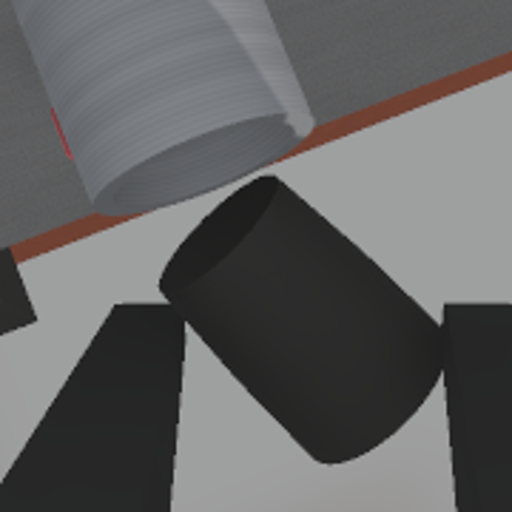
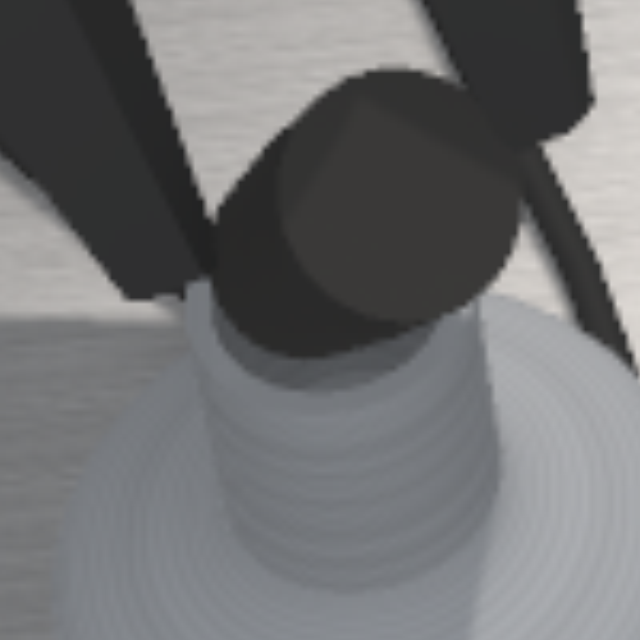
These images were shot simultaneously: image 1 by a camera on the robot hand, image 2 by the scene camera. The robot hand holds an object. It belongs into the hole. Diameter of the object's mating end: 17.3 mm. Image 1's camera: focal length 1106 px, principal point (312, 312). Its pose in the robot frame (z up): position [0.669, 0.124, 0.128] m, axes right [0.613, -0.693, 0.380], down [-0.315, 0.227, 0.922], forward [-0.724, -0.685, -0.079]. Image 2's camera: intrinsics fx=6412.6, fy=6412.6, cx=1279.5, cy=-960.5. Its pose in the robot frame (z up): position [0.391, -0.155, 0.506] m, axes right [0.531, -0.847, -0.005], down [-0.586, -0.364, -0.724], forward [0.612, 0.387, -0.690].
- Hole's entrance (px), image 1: (205, 166)
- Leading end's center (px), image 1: (217, 233)
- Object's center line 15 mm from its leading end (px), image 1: (323, 339)
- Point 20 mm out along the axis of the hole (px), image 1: (287, 368)
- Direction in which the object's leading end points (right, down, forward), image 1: [-0.66, -0.66, -0.36]
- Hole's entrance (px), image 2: (329, 293)
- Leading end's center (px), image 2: (304, 258)
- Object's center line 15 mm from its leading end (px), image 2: (367, 216)
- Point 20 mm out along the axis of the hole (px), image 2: (300, 132)
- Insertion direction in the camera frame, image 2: [0.00, 0.72, 0.69]
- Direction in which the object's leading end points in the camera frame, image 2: [-0.43, 0.36, 0.83]
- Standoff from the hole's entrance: 6.0 mm
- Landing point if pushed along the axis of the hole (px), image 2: (313, 305)
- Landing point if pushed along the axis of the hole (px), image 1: (193, 174)

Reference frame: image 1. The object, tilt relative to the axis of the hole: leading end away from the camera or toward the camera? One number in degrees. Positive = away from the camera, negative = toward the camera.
-26

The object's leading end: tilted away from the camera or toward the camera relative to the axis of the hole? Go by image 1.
Toward

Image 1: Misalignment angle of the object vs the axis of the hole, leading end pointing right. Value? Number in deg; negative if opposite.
-22
